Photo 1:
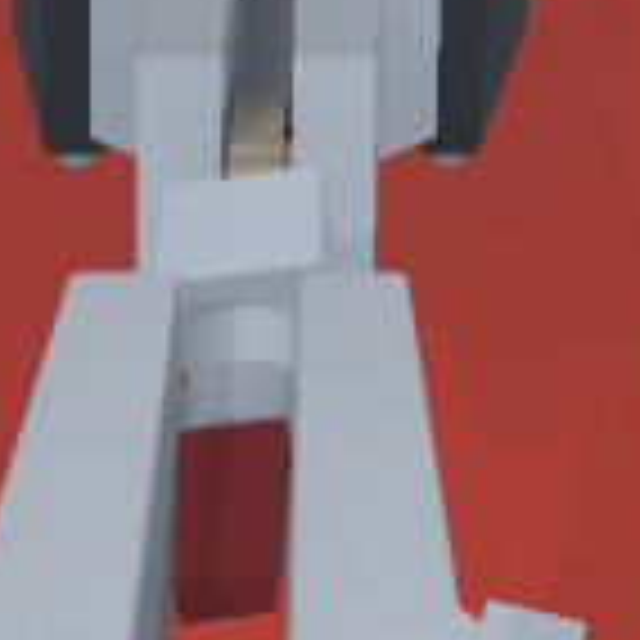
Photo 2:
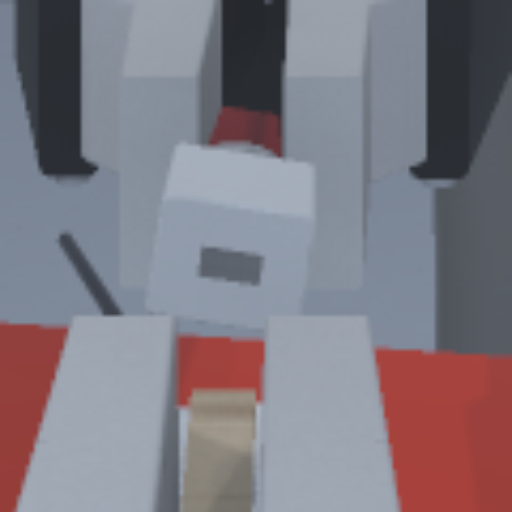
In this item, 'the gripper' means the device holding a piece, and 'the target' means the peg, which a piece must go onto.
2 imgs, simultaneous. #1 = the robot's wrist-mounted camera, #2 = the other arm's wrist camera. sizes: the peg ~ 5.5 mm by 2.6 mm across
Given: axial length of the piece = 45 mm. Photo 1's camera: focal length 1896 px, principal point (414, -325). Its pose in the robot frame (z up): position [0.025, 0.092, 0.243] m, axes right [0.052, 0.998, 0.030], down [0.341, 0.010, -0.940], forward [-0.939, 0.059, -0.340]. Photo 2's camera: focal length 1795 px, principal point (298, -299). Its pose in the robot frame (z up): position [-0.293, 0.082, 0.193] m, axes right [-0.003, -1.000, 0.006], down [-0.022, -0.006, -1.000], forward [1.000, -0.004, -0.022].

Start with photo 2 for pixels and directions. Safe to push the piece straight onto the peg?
Not yet. Swing the piece's rear end 11.6° closer to the camera, pivoting on its leading end. Twist it 8.9° clockwise, as seen from its rear end. Shift the piece 1.9 mm farther from the camera. Then slide it straight on.

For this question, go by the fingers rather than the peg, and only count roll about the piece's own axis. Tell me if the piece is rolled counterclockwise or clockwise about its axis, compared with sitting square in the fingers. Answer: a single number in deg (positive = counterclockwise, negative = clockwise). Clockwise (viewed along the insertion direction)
8.9
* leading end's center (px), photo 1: (250, 231)
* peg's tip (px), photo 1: (255, 180)
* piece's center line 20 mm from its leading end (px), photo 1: (240, 370)
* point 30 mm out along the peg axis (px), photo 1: (246, 306)
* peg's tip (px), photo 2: (223, 403)
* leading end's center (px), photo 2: (230, 265)
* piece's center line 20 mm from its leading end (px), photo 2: (239, 194)
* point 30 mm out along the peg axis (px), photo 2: (234, 214)
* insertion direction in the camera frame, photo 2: [0.00, 0.27, -0.96]
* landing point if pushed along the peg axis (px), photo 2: (223, 384)
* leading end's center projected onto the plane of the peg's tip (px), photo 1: (255, 163)
